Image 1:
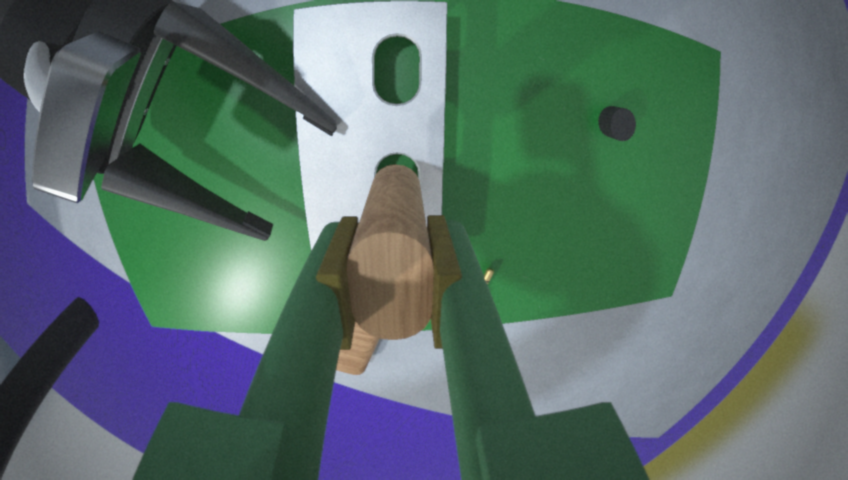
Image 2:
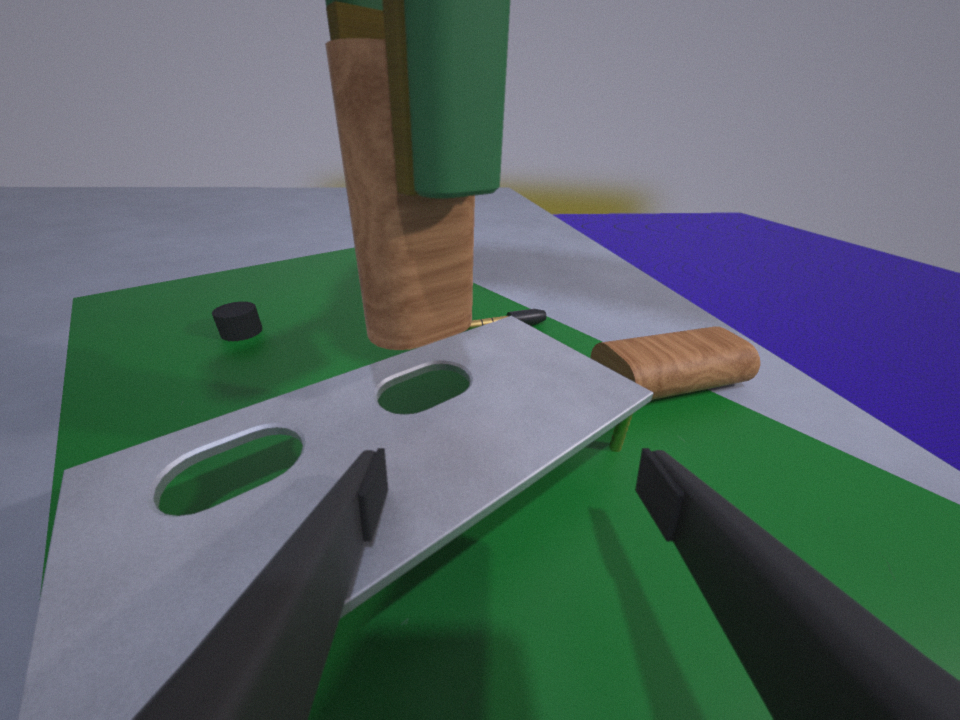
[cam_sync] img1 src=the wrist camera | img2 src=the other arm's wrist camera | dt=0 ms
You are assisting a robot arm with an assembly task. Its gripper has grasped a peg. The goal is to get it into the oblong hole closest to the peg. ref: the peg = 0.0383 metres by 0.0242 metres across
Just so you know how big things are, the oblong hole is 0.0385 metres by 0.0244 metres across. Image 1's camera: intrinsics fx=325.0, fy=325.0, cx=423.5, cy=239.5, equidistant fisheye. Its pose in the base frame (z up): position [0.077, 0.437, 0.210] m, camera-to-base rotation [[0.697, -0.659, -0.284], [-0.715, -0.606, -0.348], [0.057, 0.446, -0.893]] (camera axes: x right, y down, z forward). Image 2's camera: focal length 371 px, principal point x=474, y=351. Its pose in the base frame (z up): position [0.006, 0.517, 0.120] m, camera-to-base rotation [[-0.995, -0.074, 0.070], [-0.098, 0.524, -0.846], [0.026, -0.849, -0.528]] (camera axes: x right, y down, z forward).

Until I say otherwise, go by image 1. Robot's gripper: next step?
It's lined up and straight, so slide it straight in.
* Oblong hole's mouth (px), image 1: x=397, y=186
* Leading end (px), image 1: x=396, y=202
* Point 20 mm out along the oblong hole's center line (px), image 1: x=396, y=198
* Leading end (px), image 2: x=421, y=326
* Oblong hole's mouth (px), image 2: x=424, y=384
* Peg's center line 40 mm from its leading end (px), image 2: x=415, y=206
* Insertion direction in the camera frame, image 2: [-0.03, 0.85, 0.53]
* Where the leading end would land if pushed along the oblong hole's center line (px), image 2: x=424, y=384
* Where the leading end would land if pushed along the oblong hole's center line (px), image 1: x=397, y=186
